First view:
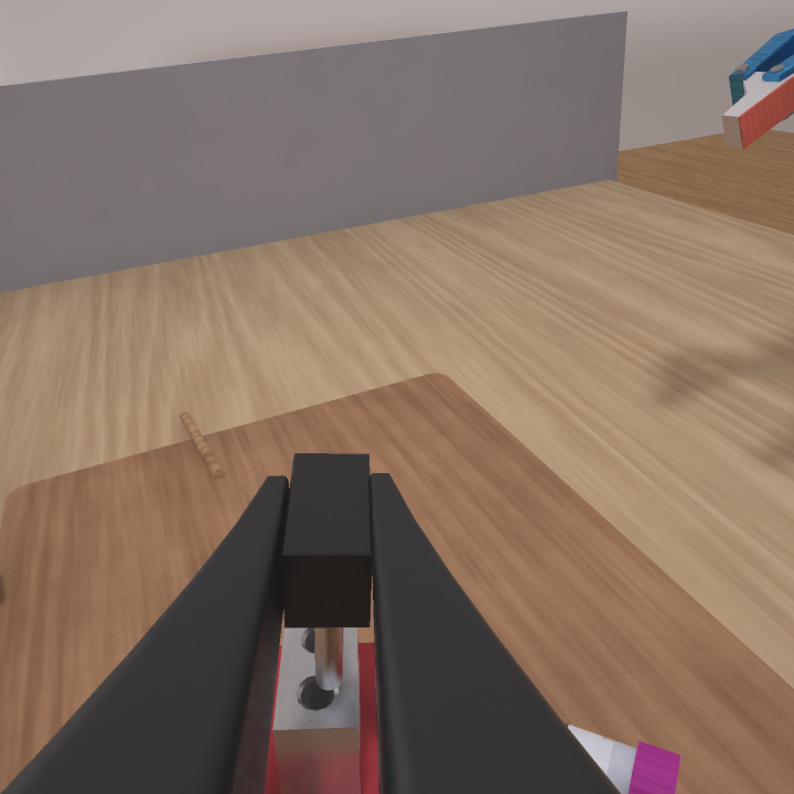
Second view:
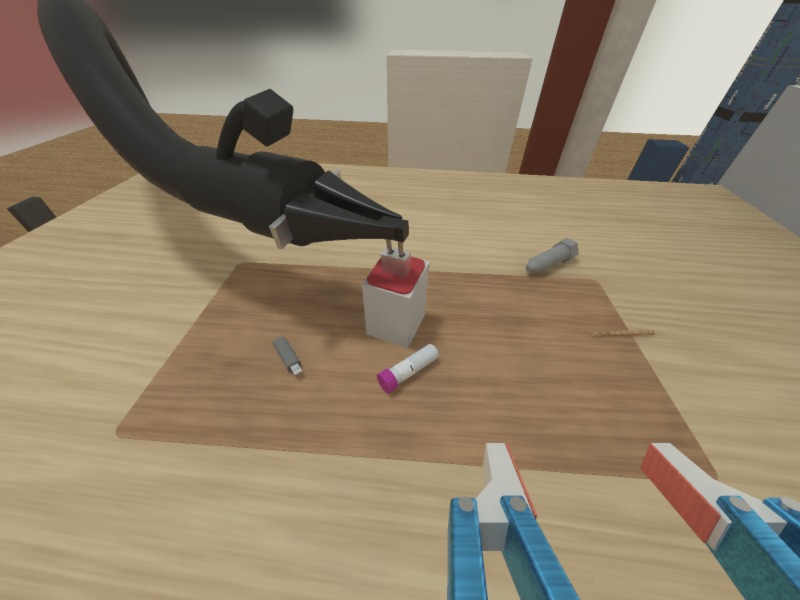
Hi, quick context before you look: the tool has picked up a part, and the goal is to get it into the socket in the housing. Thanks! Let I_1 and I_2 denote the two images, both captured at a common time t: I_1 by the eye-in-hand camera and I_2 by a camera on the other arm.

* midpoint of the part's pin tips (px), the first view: [330, 650]
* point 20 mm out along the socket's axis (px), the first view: [313, 583]

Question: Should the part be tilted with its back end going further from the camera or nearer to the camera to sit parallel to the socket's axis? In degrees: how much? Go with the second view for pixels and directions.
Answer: further, 1°

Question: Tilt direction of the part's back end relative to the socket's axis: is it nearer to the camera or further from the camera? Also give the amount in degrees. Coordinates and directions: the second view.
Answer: nearer, 1°

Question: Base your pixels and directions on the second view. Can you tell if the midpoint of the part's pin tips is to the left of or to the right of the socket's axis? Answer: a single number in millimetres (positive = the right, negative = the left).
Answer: 0

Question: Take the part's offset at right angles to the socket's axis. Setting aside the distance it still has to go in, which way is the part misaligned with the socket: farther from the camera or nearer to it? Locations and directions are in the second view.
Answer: Nearer
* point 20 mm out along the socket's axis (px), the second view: [395, 236]
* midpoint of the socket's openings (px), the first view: [318, 664]
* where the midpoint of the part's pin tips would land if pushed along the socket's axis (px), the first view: [330, 661]
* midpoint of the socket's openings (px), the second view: [395, 253]
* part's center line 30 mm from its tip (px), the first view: [329, 523]
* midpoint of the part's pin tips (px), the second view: [395, 252]
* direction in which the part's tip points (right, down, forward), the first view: [-0.04, 0.87, 0.50]
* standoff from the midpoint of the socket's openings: 3 mm
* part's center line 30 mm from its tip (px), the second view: [393, 226]

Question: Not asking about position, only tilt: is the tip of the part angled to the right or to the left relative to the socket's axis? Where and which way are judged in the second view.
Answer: right

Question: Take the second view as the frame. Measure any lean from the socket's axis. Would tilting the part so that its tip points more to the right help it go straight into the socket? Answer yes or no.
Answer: no
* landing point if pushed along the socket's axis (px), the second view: [395, 254]

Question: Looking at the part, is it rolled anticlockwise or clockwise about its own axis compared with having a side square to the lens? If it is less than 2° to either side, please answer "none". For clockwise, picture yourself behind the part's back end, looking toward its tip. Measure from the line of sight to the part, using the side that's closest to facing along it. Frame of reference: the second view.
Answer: clockwise
